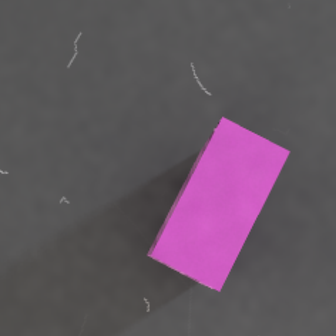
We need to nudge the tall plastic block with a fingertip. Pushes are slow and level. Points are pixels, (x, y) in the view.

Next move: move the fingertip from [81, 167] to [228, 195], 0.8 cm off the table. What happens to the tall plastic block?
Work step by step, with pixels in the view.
In the view, it goes mostly right.
The center of mass is at [209, 210]. Projected to the push's height, it's at [202, 214].
The push's line passes above the center of mass.
Pushing right, above the center of mass, turns it clockwise.
Answer: It slides, and turns clockwise by about 35° (seen from above).
